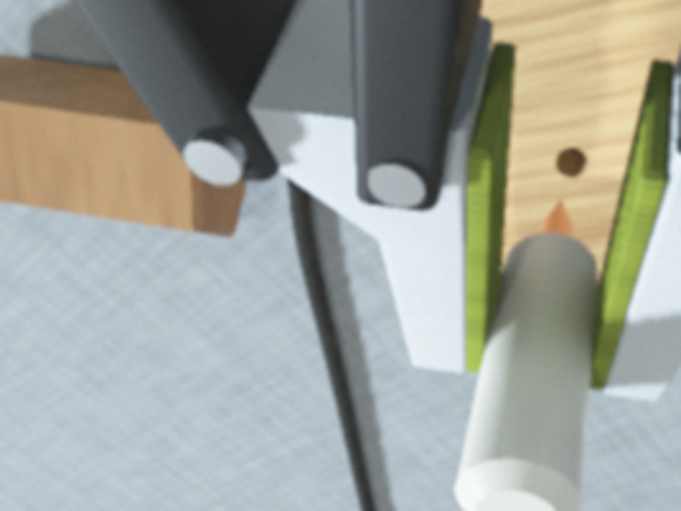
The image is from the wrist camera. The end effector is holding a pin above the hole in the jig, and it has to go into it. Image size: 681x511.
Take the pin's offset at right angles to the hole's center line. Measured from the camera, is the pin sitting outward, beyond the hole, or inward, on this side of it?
Inward
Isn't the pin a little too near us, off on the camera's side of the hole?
Yes
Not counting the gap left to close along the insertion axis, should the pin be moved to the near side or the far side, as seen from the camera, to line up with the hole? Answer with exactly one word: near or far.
far
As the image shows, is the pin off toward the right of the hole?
No
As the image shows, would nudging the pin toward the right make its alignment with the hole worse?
No
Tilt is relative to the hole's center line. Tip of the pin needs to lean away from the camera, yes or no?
Yes
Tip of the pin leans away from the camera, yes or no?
No
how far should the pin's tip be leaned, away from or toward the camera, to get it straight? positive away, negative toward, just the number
+3.1°
